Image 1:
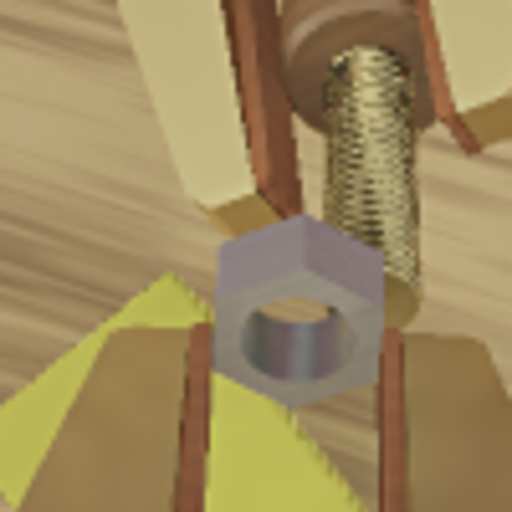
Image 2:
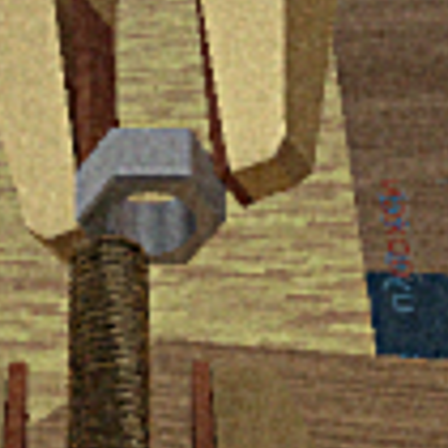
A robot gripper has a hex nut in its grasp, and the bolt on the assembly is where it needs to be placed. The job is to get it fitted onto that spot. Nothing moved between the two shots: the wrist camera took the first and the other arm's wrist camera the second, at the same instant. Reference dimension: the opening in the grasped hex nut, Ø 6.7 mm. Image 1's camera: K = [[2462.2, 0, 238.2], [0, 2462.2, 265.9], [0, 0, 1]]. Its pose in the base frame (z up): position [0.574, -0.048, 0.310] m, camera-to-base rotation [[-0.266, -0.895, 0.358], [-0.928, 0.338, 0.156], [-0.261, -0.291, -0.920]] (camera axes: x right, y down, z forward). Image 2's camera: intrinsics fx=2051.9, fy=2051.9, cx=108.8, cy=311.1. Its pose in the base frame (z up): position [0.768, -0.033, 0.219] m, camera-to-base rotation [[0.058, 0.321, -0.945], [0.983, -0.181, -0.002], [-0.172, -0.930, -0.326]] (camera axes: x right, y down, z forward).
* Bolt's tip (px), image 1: [372, 303]
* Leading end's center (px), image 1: [298, 281]
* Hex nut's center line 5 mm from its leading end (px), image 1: [297, 339]
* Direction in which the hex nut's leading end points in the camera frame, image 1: [0.04, -0.66, 0.75]
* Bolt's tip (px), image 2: [109, 257]
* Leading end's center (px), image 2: [150, 223]
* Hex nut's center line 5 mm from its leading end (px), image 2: [150, 173]
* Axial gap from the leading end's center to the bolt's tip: 0 mm
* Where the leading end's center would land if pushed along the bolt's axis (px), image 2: [150, 225]
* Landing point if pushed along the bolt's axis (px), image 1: [298, 279]
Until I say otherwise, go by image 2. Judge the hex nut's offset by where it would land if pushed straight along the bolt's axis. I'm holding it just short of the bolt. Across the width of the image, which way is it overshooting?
To the right.
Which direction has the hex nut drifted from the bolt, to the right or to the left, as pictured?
It has drifted to the right.
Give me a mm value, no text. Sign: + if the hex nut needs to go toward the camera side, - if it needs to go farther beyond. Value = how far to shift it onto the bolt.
-4
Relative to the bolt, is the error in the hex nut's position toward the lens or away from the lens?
Toward the lens
